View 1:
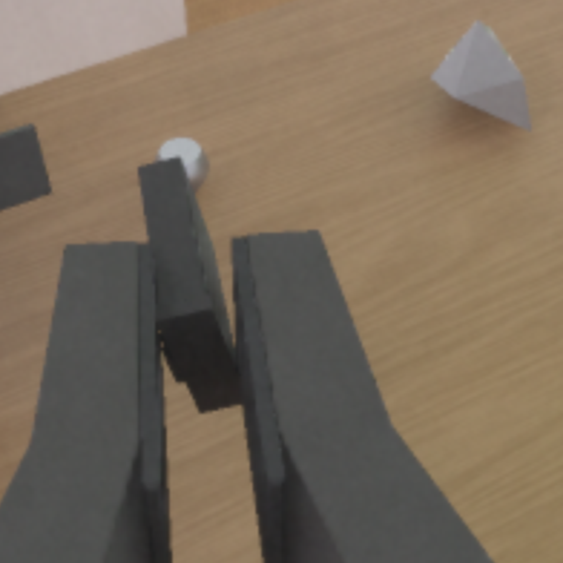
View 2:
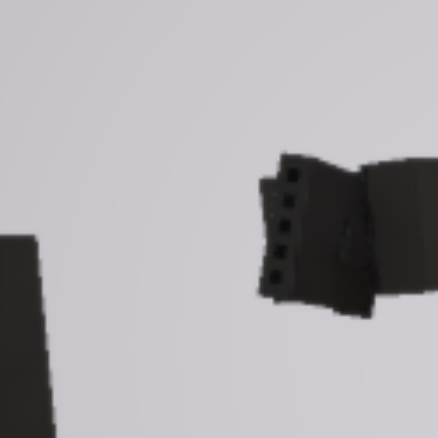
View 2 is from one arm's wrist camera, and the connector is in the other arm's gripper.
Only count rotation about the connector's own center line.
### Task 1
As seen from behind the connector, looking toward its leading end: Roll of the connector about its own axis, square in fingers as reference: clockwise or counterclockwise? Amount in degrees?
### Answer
11° counterclockwise
